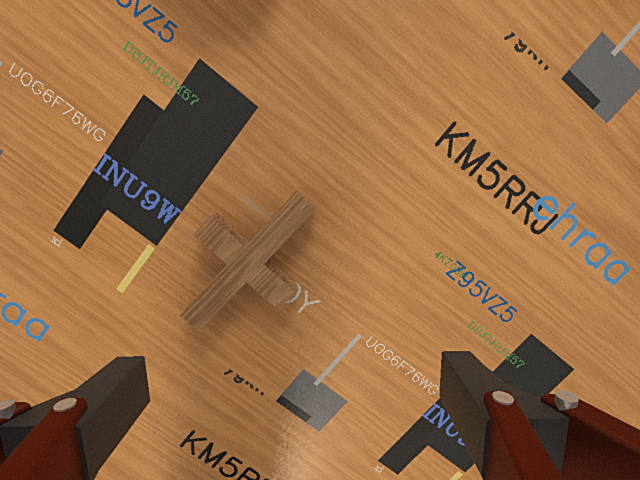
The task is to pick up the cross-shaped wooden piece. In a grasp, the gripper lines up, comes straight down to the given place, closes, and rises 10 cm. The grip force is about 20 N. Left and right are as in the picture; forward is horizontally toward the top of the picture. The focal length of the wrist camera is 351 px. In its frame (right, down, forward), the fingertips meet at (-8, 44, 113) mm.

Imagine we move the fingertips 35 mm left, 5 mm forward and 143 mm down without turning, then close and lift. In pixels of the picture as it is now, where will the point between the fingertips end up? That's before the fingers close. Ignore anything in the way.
(259, 254)

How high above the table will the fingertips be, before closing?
11 mm

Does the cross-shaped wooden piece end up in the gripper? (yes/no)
yes

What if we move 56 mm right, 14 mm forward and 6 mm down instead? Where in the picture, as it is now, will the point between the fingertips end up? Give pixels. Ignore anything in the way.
(463, 328)

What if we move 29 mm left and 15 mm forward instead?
(200, 332)

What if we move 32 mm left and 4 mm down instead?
(197, 369)

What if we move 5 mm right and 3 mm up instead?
(310, 382)
